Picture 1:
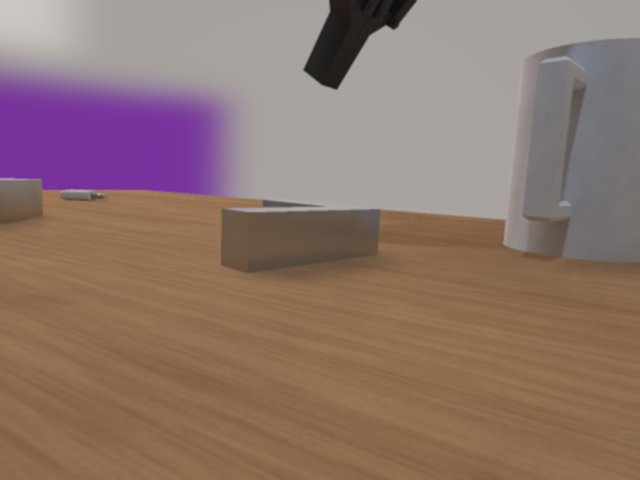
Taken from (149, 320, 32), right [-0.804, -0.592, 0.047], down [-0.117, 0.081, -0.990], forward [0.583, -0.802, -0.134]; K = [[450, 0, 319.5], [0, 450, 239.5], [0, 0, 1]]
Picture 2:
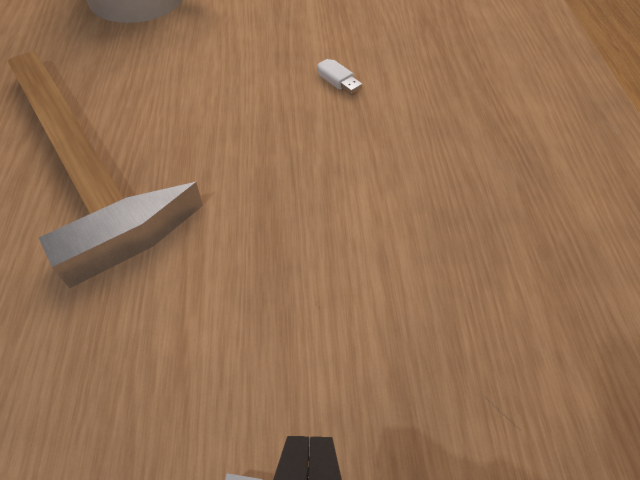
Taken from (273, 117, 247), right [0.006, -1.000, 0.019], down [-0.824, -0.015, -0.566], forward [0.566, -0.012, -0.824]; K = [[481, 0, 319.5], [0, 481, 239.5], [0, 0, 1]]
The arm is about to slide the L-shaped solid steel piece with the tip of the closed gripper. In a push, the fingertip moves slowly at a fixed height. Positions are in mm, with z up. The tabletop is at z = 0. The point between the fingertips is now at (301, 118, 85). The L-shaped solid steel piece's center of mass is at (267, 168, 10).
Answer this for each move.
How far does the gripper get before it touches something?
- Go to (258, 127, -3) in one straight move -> About 69 mm
